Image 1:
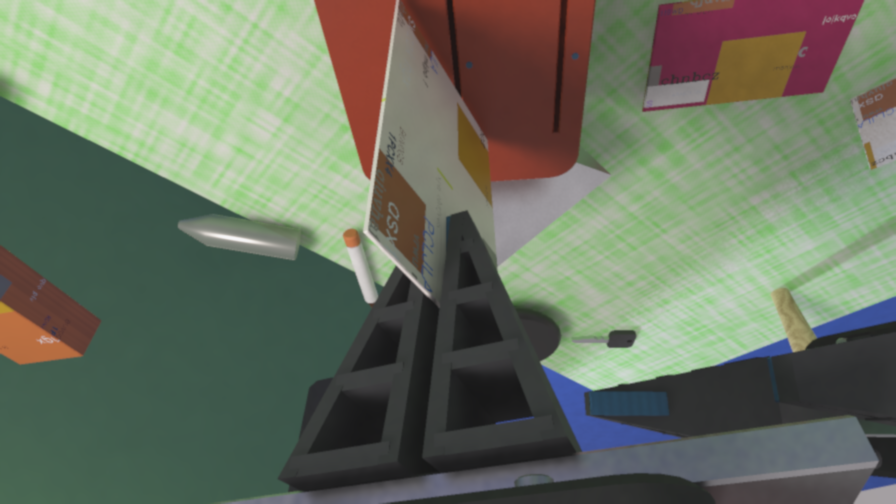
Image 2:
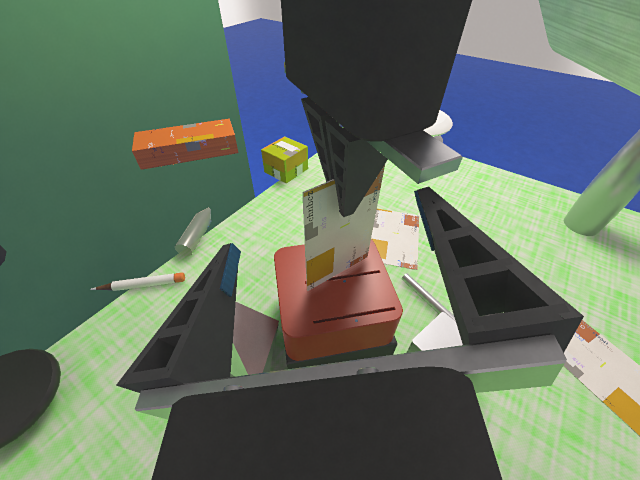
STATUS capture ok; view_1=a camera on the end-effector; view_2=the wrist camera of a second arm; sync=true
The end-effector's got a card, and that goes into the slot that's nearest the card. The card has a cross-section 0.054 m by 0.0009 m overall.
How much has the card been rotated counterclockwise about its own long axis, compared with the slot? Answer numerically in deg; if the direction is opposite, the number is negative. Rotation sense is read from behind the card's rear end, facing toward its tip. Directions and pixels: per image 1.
24
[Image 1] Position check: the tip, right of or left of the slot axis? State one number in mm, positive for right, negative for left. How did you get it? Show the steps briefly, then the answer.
Tip at [447, 77], slot at [455, 65]
Gap along the axis ≈ 1.3 mm
Pushed straight in, it lands at [447, 75]
Its miss has a component of 8.4 px left
Scale that way ≈ 3.3 px/mm
Offset = 8.4 / 3.3 = 2.5 mm
Final answer: -2.5
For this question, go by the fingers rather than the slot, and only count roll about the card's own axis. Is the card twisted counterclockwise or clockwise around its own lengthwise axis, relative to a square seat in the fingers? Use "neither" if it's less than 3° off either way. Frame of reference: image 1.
Counterclockwise
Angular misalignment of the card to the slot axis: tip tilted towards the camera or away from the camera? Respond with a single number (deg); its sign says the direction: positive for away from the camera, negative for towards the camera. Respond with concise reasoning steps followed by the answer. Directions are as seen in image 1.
Tip at [447, 77]
50 mm back along its center line: [446, 189]
If it were straight, that would be at [443, 189]
The difference has a component of 0.2 px away from the camera
At about 3.08 px/mm, that's 0.2 / 3.08 = 0.1 mm
Its rear end leans asin(0.1 / 50) = 0° that way
Final answer: 0
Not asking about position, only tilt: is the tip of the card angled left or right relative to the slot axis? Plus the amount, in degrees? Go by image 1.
1° left
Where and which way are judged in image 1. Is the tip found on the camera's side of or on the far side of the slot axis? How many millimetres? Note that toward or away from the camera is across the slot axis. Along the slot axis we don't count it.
3.1 mm to the far side
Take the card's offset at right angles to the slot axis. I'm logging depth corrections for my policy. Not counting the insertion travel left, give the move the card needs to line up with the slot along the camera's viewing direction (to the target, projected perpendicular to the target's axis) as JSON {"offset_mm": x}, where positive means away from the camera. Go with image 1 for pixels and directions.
{"offset_mm": -3.1}
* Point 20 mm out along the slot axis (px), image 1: [455, 103]
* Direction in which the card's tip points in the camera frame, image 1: [0.00, -0.76, 0.65]
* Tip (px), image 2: [338, 273]
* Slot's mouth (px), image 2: [343, 276]
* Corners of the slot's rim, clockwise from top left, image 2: [306, 281], [378, 270], [379, 272], [306, 283]
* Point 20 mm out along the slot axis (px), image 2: [345, 259]
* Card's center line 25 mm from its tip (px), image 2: [340, 250]
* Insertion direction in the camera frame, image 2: [0.00, 0.69, 0.72]
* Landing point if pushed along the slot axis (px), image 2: [338, 274]
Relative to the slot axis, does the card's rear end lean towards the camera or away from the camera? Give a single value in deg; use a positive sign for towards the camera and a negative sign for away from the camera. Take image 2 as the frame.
1
